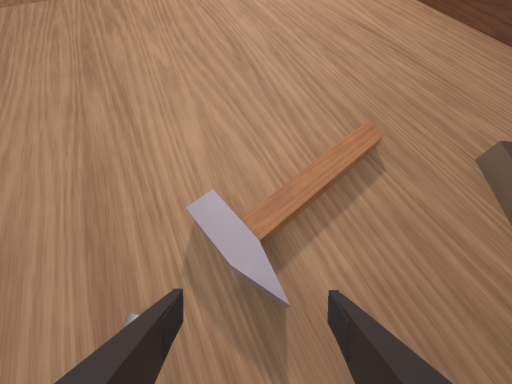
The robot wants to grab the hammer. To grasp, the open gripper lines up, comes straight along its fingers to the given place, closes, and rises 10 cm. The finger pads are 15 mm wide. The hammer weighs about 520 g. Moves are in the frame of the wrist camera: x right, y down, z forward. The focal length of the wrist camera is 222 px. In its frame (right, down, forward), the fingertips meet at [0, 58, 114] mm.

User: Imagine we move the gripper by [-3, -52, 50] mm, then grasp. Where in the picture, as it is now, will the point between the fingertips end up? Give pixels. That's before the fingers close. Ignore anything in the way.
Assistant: [251, 200]

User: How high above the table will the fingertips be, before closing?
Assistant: 43 mm

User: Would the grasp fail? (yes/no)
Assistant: yes

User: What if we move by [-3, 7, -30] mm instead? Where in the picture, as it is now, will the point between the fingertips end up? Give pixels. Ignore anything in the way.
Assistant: [248, 363]

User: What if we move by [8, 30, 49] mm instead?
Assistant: [266, 313]
